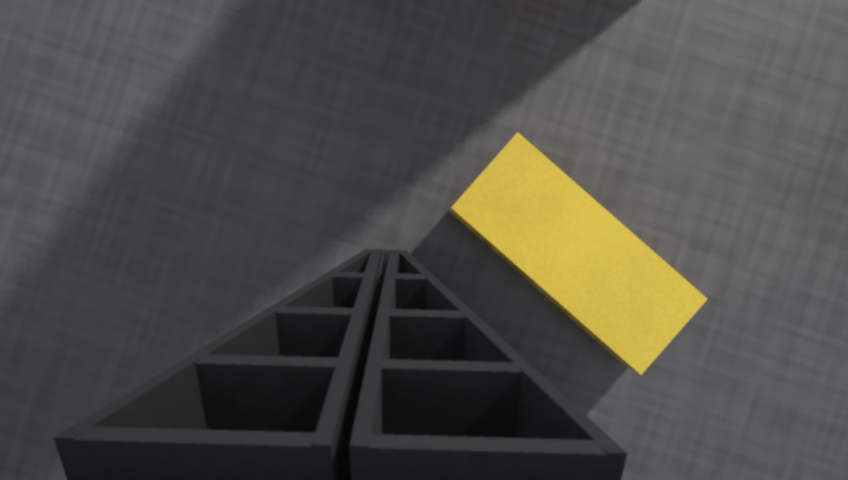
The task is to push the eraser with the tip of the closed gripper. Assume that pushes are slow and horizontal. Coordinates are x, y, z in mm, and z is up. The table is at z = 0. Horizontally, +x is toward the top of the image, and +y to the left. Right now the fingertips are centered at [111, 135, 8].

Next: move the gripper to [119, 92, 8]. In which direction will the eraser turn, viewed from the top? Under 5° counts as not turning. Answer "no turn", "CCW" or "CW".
CW
